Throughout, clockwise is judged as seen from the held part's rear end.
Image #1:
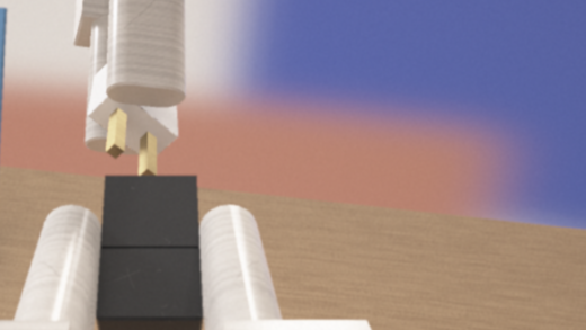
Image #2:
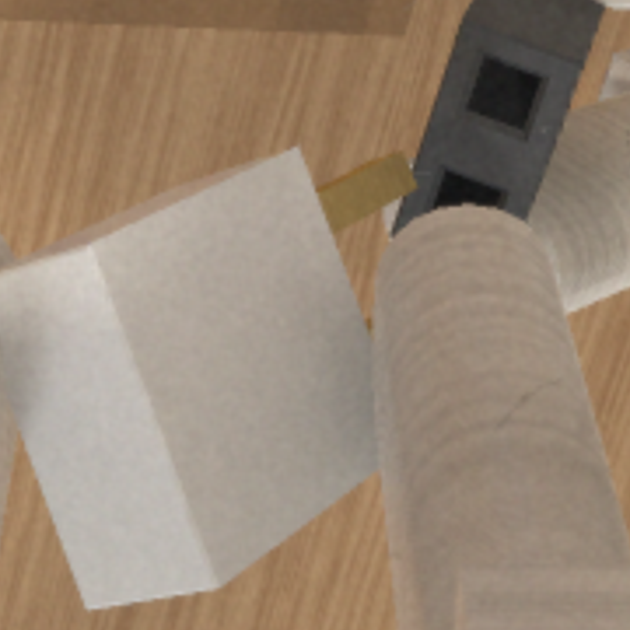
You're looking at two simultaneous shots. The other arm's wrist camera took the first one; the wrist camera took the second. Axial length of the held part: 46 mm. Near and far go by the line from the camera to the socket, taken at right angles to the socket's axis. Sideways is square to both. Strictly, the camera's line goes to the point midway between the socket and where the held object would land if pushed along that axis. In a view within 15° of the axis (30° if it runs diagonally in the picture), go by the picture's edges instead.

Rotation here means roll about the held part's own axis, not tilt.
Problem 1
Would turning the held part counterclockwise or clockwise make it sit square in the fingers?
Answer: clockwise
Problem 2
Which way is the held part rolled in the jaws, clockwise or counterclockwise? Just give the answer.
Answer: counterclockwise
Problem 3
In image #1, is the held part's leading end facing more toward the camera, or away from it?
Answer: toward
